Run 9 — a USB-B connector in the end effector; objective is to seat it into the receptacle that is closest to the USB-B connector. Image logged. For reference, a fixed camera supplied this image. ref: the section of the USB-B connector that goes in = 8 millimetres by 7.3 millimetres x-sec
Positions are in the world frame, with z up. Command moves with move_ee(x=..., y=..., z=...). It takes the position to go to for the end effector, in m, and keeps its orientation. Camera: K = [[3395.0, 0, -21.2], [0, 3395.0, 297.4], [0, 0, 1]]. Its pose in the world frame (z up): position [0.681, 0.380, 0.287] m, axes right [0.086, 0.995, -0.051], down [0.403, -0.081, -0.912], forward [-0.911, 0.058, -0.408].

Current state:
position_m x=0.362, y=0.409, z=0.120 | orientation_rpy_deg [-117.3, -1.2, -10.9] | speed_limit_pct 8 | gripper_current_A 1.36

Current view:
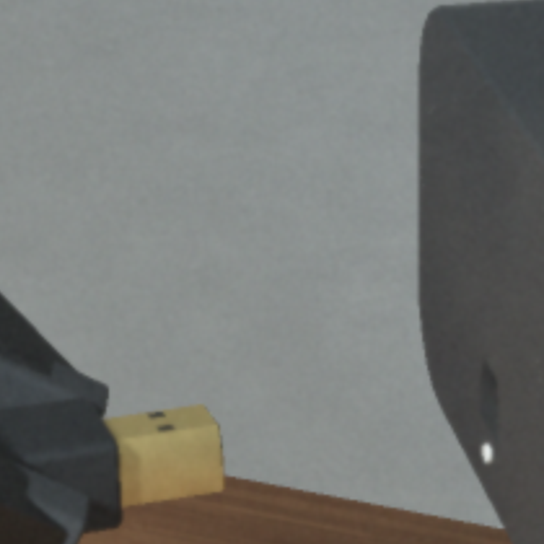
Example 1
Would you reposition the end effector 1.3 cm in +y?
move_ee(x=0.362, y=0.422, z=0.120)
